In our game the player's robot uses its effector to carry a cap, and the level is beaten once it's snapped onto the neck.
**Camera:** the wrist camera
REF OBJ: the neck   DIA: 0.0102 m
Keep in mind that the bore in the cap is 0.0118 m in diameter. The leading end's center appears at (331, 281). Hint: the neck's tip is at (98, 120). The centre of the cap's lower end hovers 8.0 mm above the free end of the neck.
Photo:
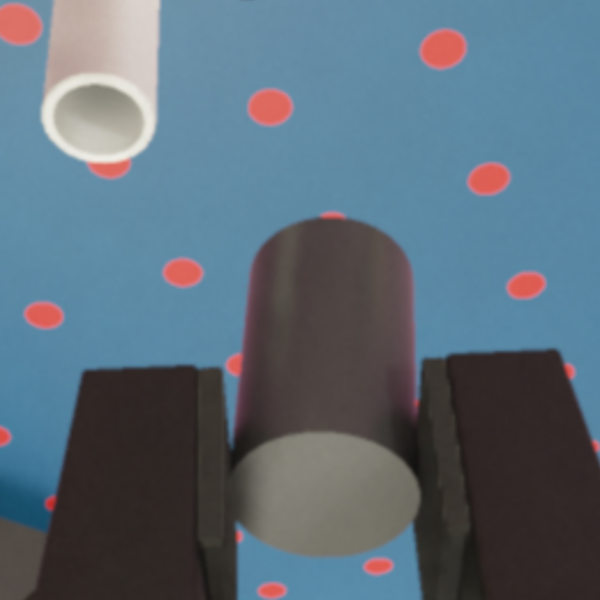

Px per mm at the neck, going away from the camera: 8.8
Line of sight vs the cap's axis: 40 degrees
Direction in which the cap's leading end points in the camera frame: [0.04, -0.74, 0.67]
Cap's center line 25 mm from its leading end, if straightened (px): (348, 496)
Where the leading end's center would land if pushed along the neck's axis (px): (326, 222)
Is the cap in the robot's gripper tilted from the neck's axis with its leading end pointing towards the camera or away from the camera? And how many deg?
Away, 7 degrees
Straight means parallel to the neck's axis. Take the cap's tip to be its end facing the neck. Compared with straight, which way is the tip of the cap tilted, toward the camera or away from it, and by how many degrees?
Away from the camera, 7°
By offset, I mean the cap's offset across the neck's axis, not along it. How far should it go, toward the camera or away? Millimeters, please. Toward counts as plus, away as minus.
+12.7 mm
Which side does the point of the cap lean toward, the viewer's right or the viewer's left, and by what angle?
The viewer's right, 5°
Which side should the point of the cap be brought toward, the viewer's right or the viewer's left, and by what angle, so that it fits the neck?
The viewer's left, 5°
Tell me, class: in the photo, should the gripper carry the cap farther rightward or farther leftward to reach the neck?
It should carry it farther leftward.
